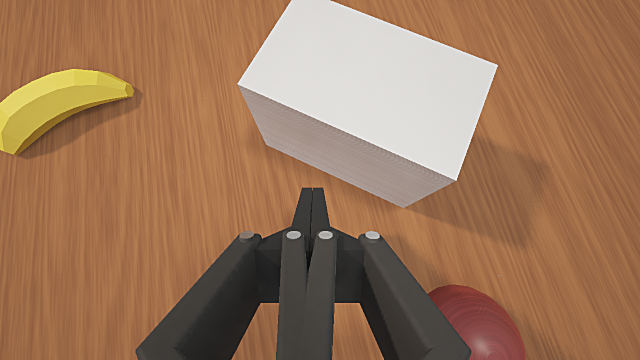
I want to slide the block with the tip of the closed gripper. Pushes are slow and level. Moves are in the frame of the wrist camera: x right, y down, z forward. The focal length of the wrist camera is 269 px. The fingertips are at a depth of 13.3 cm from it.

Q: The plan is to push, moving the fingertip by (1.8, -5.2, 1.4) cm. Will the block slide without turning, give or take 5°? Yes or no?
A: No

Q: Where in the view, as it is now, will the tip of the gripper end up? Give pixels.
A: (346, 110)

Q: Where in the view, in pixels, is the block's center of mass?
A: (358, 113)
